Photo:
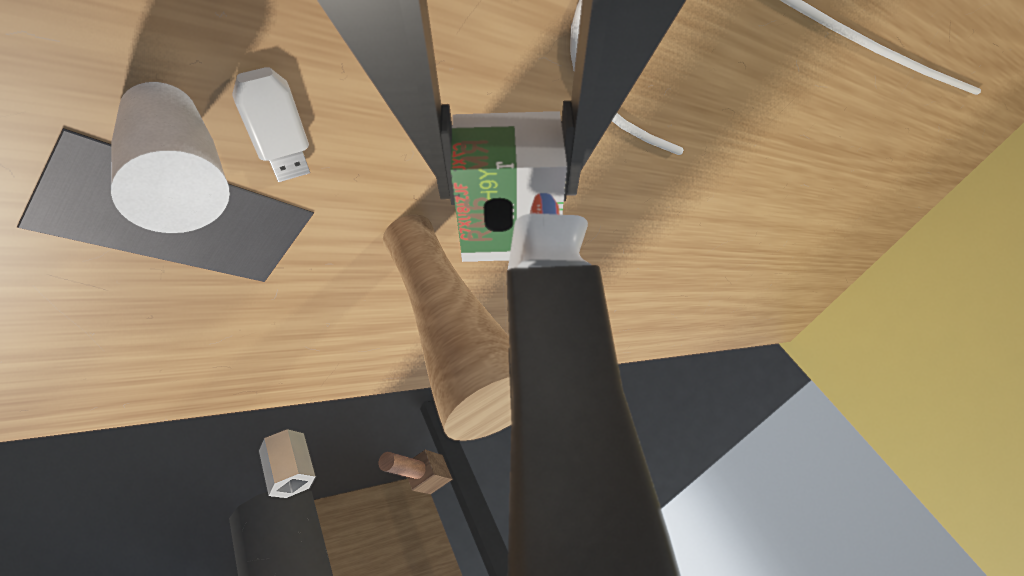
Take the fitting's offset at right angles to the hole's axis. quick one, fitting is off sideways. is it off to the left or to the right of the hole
to the right
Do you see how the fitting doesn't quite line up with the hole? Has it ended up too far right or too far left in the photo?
It's ended up too far right.
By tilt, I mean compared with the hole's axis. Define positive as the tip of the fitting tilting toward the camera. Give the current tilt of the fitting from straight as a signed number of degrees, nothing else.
2.6
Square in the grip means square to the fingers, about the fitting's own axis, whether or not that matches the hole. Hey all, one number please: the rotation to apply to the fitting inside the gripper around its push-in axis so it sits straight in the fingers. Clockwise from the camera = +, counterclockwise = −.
-5.7°
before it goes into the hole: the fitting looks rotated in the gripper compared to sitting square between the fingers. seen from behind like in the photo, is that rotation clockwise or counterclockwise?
clockwise
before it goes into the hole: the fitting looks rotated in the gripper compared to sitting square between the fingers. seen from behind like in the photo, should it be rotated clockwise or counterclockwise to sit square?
counterclockwise
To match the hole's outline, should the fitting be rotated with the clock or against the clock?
against
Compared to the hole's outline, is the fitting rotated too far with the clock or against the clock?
with
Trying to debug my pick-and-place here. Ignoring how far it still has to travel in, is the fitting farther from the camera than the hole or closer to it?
Closer
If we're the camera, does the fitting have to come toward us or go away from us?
away from us
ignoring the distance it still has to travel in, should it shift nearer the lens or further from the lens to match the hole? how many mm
further from the lens, 10.4 mm
